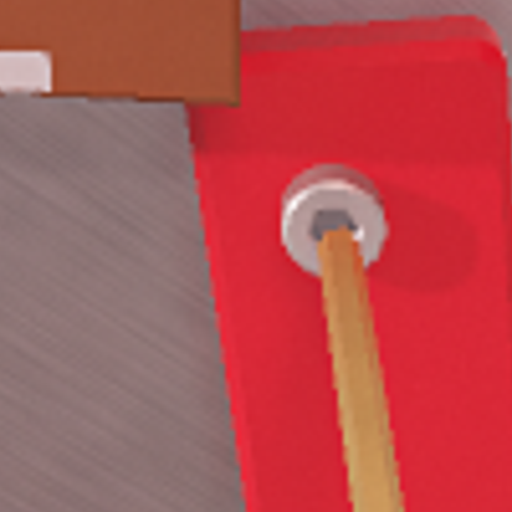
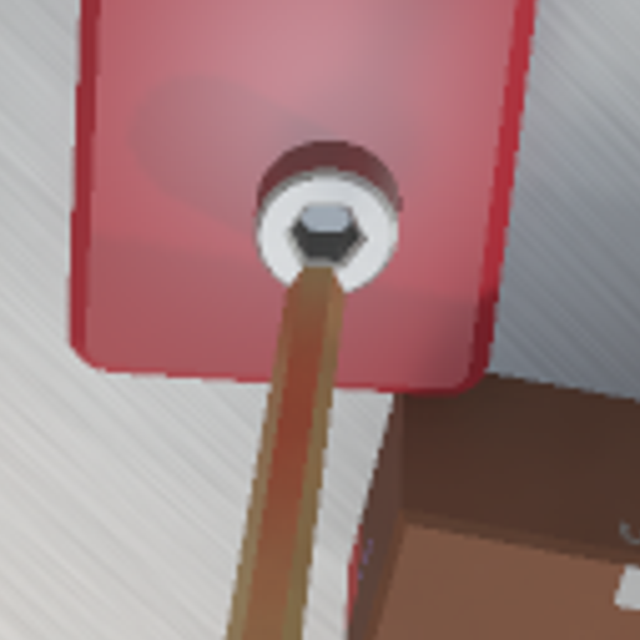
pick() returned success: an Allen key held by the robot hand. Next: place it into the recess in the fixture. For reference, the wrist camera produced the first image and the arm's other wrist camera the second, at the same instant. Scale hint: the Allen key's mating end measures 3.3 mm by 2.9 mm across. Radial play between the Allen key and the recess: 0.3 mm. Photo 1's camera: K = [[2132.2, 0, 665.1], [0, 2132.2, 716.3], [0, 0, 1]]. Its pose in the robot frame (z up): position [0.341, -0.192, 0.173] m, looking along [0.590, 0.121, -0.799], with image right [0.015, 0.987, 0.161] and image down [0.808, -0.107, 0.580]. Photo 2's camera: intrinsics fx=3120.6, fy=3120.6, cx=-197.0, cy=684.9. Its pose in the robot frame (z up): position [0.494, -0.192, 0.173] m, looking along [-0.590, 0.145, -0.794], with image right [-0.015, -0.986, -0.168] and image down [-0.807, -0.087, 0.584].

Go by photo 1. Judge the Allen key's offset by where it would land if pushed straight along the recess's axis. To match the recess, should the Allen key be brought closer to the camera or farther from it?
Farther
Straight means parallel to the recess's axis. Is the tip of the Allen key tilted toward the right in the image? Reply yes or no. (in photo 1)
no
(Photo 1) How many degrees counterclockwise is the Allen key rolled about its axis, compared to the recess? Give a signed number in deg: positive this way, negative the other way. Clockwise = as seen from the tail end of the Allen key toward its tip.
0
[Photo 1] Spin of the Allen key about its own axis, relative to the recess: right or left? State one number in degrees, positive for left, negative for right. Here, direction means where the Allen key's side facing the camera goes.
0
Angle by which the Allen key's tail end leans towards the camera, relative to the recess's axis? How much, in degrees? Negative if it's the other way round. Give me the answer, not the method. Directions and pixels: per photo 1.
-9
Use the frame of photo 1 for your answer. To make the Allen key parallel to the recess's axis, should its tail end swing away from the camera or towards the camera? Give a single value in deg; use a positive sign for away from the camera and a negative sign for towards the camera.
-9
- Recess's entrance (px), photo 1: x=334, y=232
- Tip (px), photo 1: x=338, y=244
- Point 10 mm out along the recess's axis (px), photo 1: x=339, y=285
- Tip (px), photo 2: x=316, y=289
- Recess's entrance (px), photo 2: x=325, y=236
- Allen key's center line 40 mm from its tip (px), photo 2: x=270, y=593
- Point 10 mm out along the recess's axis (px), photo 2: x=318, y=322
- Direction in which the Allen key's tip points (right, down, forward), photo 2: [0.20, -0.45, 0.87]
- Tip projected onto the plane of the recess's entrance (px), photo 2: x=319, y=251
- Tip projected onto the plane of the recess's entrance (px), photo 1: x=336, y=221
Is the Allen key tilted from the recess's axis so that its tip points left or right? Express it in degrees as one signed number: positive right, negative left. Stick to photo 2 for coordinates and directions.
1
